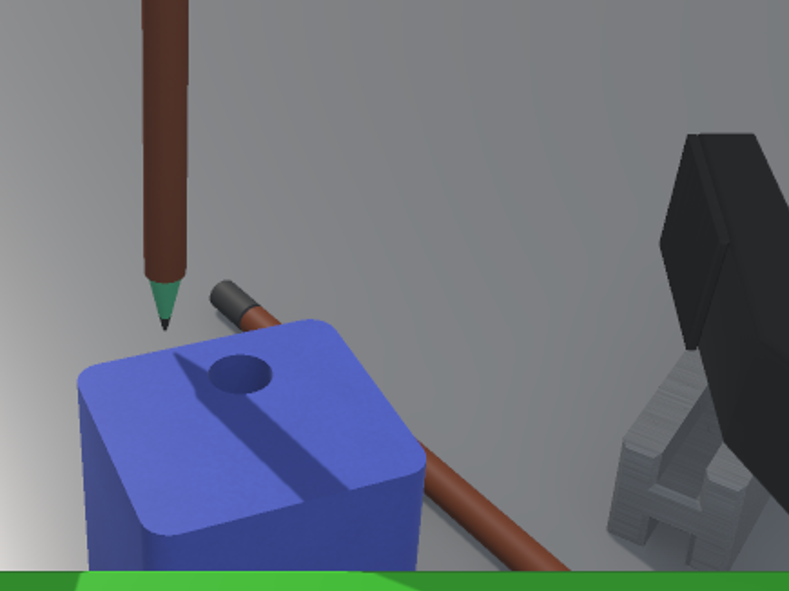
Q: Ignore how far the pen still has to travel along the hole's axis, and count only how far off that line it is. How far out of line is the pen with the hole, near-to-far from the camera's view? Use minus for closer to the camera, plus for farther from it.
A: +9 mm

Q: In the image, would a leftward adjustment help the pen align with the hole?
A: No
